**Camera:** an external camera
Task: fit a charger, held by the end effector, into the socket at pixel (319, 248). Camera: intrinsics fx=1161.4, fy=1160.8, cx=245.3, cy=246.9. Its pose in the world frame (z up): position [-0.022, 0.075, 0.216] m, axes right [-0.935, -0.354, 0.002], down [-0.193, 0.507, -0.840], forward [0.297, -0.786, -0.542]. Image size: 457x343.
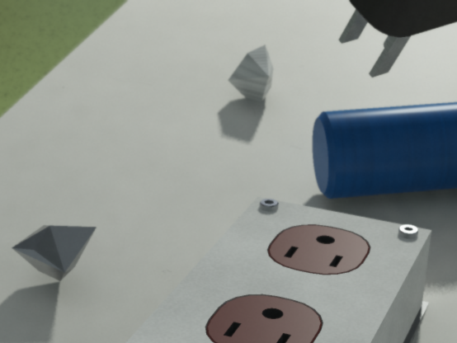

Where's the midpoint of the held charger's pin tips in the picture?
(375, 53)
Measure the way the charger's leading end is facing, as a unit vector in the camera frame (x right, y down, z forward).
[-0.35, 0.60, 0.72]
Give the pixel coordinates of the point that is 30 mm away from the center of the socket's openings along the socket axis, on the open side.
(326, 146)
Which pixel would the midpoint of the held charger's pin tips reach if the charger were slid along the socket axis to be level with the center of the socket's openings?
(359, 230)
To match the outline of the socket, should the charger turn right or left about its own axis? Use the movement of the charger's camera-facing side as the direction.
Right
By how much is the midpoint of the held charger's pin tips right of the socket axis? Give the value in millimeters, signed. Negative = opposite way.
10.7
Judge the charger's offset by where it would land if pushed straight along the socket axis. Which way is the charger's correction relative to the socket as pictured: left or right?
Left
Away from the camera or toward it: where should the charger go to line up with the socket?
Toward it
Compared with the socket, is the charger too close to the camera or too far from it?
Too far
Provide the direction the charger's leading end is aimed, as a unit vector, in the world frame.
[0.43, -0.14, -0.89]
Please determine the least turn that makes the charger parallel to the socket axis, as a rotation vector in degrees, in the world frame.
[14, 25, 3]
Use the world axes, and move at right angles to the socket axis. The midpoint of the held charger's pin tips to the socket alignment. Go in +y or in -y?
+y
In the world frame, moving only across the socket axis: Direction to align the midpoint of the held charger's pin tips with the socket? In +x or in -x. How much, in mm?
+x, 7.0 mm
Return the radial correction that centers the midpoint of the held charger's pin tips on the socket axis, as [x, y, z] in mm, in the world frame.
[7.0, 15.3, 1.6]
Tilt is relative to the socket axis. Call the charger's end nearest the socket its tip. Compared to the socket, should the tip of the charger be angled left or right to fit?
Right.
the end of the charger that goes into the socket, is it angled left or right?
left
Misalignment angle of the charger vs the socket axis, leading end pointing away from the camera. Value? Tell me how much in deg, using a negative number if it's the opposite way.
20.7
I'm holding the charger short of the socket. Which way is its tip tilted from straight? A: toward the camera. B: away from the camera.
B
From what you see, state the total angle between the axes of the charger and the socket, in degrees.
29.1°
